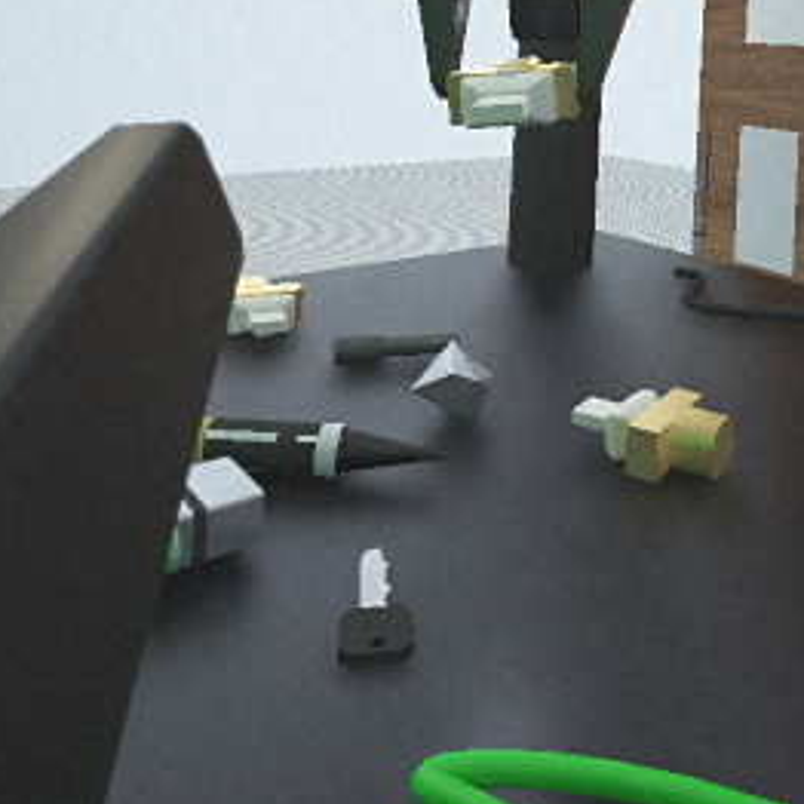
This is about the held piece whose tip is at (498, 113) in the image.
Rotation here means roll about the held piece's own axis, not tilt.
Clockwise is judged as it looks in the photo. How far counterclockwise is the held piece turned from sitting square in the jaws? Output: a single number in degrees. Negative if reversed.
7

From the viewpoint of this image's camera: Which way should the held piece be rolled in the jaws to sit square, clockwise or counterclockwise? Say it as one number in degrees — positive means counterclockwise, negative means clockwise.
-7
